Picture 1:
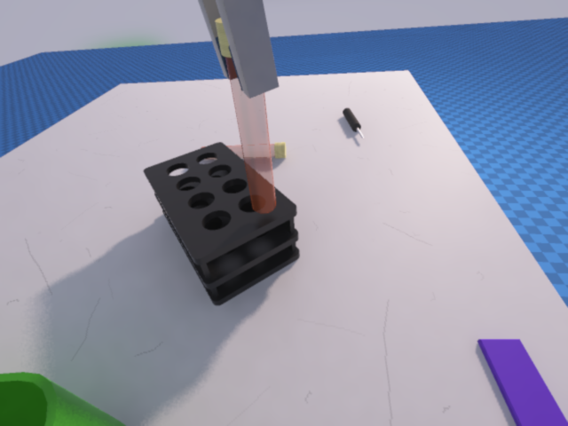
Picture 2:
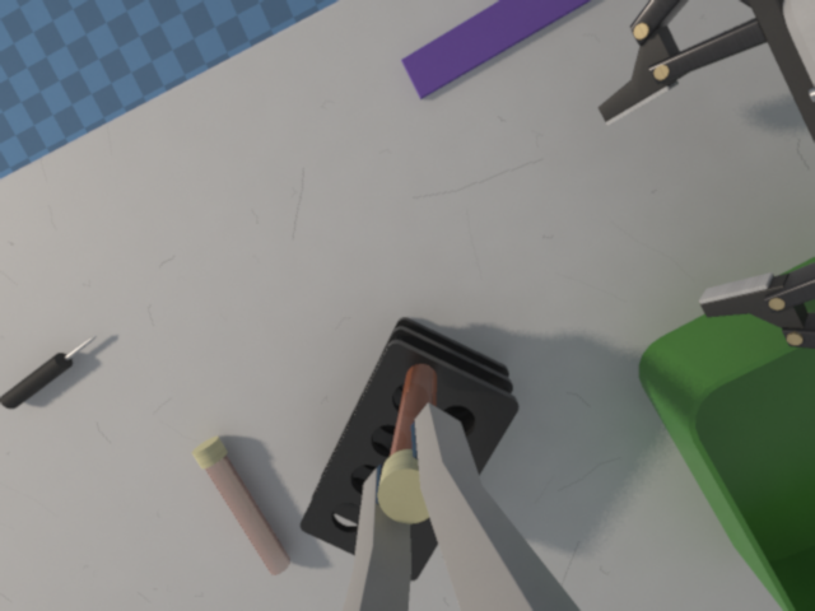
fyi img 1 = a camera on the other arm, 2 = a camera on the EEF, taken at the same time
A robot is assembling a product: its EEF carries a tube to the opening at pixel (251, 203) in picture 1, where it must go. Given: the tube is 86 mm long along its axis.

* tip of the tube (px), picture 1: (264, 206)
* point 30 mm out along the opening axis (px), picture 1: (243, 159)
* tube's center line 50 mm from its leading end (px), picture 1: (252, 118)
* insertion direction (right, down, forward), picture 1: [0.08, 0.75, 0.66]
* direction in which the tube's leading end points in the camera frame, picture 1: [0.06, 0.73, 0.68]
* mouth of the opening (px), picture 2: (410, 400)
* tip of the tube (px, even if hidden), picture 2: (421, 377)
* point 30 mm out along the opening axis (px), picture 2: (404, 433)
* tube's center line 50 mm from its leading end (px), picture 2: (415, 432)
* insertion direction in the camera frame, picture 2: [0.08, -0.24, 0.97]
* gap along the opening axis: 6.4 mm
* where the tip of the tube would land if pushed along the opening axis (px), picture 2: (422, 372)
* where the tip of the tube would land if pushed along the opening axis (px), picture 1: (265, 215)
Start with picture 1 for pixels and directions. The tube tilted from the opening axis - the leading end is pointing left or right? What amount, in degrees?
left, 1°
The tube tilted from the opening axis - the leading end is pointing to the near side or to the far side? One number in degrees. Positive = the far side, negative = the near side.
2
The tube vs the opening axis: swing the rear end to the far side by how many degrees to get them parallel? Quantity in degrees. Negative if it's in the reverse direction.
2
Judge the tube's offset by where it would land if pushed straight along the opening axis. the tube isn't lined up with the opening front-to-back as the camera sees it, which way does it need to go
back, away from the camera
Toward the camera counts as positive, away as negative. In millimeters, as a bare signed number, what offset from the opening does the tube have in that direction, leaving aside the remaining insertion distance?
12.5
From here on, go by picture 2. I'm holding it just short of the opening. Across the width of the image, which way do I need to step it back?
To the left.
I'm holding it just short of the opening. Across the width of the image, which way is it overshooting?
To the right.
